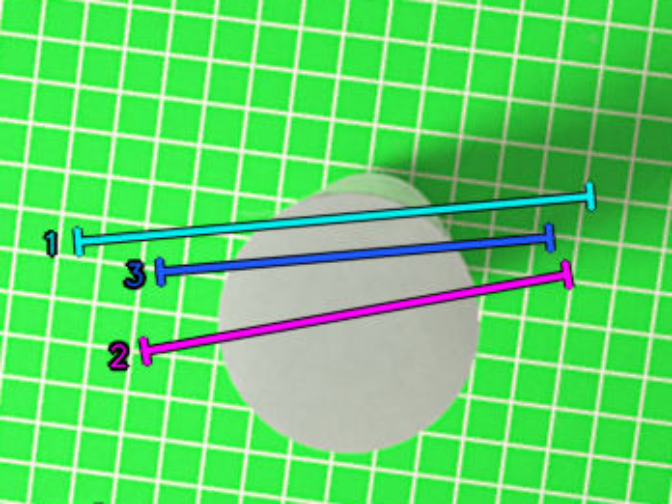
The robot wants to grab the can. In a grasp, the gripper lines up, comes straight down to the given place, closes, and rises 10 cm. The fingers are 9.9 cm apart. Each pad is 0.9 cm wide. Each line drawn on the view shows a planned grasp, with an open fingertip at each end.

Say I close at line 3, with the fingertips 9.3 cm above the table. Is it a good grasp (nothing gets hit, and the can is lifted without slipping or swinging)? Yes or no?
Yes
